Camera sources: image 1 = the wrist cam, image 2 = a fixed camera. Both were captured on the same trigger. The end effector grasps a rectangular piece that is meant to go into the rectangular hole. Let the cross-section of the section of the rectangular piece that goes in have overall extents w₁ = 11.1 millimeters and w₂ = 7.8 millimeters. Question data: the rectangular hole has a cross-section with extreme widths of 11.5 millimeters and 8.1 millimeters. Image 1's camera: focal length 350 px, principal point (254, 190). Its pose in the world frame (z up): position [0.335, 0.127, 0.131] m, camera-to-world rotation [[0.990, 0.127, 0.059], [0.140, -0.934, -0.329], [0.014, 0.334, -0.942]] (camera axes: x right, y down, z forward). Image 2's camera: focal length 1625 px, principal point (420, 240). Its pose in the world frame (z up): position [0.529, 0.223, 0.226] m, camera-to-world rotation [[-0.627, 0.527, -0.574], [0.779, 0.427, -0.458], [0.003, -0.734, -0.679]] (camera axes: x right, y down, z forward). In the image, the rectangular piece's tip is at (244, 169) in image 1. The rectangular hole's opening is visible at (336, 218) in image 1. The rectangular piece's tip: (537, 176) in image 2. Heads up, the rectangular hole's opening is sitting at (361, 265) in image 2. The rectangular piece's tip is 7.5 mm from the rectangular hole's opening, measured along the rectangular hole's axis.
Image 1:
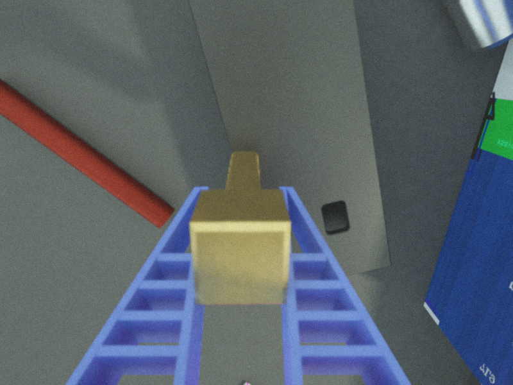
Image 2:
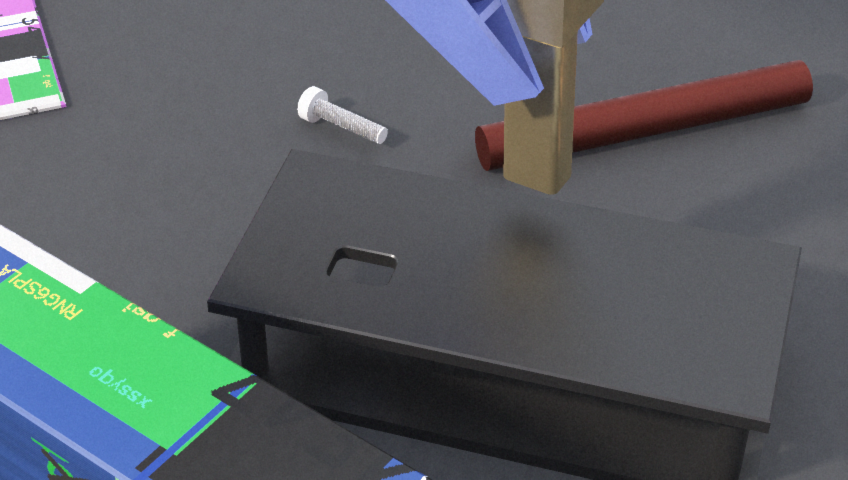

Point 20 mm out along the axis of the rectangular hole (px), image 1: (352, 247)
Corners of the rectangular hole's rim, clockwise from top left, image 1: (320, 205), (345, 199), (350, 230), (327, 236)
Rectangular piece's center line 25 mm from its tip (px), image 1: (243, 203)
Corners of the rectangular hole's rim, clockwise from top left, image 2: (338, 244), (399, 257), (385, 287), (324, 274)
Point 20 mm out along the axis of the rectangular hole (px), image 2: (359, 181)
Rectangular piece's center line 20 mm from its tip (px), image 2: (539, 87)
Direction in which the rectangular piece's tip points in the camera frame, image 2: [0.03, 0.75, 0.66]
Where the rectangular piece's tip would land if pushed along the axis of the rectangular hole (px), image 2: (535, 206)
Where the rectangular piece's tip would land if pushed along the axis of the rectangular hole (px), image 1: (245, 162)

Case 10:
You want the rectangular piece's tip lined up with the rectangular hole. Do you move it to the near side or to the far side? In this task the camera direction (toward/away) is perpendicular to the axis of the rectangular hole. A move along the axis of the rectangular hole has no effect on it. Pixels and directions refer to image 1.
Far side

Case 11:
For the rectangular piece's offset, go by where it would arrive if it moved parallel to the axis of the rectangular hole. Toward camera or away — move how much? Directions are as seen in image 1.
28.3 mm away from the camera.

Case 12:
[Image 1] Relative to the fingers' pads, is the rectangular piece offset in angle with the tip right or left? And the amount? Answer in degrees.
1 deg left

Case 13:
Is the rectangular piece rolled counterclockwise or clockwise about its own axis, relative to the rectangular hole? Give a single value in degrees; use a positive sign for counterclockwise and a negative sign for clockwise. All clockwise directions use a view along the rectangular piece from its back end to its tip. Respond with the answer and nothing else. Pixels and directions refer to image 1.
-14

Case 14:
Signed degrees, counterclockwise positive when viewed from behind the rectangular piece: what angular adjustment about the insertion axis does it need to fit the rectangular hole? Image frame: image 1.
+14

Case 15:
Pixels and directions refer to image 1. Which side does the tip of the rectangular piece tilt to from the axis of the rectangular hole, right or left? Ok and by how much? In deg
1 deg right

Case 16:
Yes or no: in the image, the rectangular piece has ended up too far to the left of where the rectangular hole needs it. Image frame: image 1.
Yes

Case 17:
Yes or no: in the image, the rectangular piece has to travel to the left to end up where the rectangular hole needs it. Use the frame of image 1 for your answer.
No

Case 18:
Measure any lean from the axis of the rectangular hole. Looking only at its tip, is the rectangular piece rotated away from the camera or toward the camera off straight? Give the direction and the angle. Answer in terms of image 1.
Toward the camera, 2°

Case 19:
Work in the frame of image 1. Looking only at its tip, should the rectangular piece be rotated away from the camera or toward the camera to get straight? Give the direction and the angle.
Away from the camera, 2°
